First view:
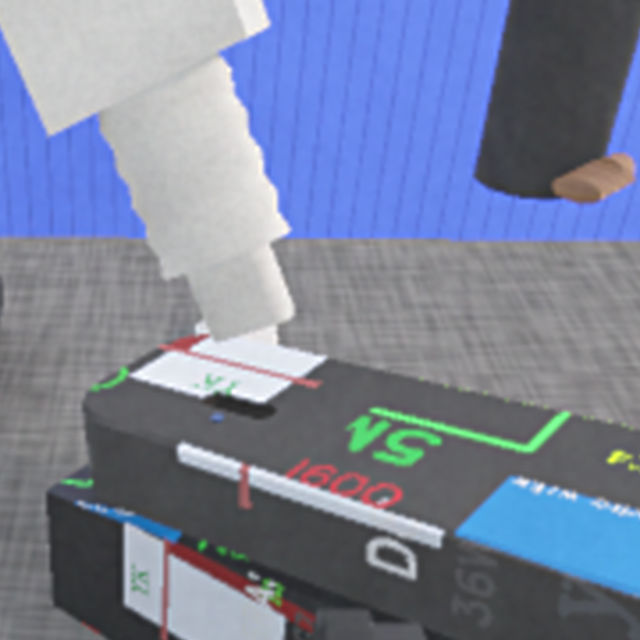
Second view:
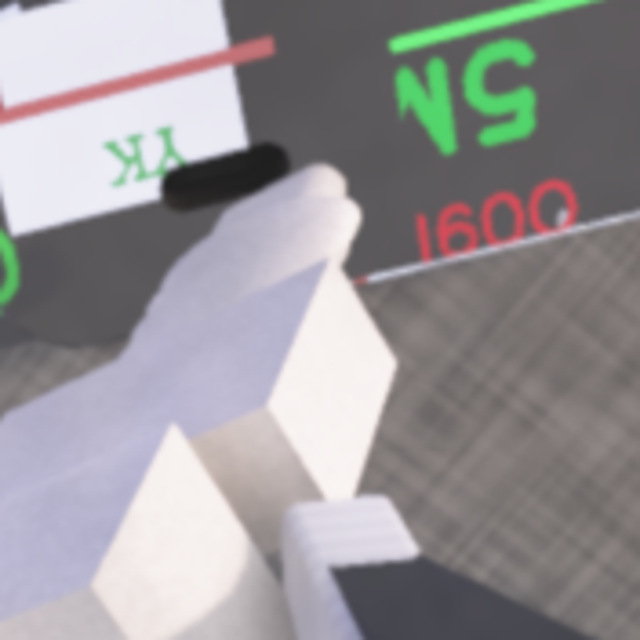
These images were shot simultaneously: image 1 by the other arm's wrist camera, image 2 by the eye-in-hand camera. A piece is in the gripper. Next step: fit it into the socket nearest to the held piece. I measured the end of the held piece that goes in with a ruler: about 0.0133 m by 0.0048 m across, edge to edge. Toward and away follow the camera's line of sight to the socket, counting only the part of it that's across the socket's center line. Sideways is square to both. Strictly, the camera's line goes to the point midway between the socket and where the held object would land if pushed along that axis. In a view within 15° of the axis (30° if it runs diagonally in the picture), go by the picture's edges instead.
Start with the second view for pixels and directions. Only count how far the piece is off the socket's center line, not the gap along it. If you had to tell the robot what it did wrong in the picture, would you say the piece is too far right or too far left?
I'd say it's too far right.
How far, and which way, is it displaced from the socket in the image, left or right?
3.7 mm right
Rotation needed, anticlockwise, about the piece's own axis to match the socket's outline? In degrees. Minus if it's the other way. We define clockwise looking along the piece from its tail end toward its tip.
-19.8
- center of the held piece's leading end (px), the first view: (253, 327)
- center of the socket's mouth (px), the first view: (238, 405)
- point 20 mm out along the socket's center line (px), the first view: (232, 284)
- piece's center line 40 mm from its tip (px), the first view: (145, 59)
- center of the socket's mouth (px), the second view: (224, 177)
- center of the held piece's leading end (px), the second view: (282, 207)
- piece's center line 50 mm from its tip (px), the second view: (147, 474)
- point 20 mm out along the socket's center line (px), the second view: (247, 228)
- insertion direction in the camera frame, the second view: [0.04, -0.45, 0.89]
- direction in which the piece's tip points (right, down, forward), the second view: [0.35, -0.56, 0.75]
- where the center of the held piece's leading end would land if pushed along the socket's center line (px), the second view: (263, 172)
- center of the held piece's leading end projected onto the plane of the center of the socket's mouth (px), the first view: (256, 412)
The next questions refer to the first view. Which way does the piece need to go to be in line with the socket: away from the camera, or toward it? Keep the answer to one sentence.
It needs to go away from the camera.
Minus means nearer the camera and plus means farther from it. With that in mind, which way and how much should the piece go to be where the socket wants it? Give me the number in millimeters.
+2.8 mm
